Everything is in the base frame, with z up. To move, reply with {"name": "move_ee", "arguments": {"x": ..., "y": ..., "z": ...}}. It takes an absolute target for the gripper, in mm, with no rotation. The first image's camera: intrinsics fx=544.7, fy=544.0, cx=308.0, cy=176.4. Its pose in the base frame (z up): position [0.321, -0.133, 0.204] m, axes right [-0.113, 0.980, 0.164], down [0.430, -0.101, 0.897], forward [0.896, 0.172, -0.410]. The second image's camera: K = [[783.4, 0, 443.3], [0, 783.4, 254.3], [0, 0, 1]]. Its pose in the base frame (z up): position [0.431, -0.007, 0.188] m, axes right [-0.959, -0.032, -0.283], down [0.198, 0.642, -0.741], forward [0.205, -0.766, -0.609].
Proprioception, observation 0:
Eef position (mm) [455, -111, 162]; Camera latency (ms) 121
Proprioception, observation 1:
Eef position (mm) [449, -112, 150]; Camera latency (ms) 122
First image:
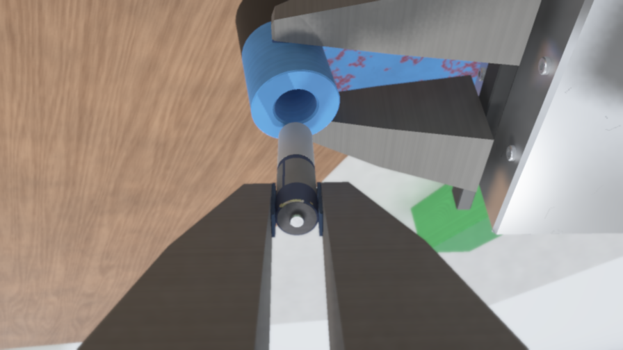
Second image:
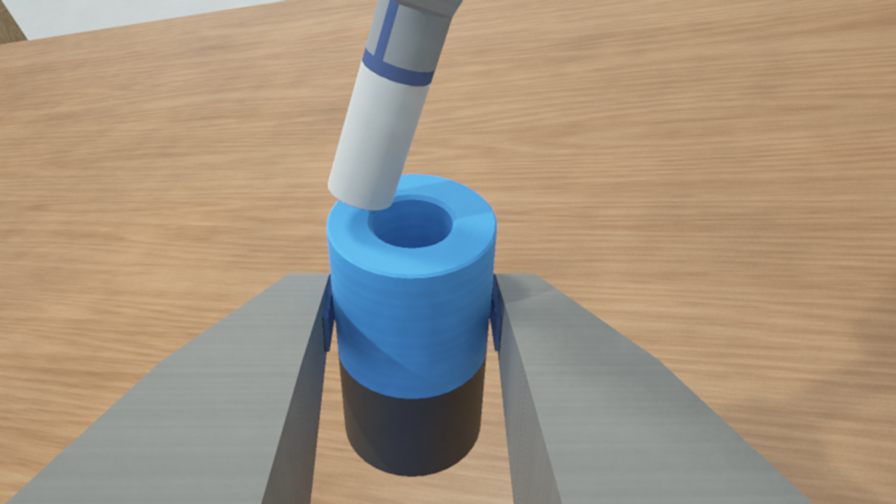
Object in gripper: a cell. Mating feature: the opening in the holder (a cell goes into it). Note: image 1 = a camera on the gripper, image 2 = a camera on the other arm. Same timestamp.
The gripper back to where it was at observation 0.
{"name": "move_ee", "arguments": {"x": 455, "y": -111, "z": 162}}

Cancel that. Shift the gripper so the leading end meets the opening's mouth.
{"name": "move_ee", "arguments": {"x": 442, "y": -111, "z": 143}}

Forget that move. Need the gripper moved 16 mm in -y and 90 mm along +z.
{"name": "move_ee", "arguments": {"x": 449, "y": -128, "z": 240}}
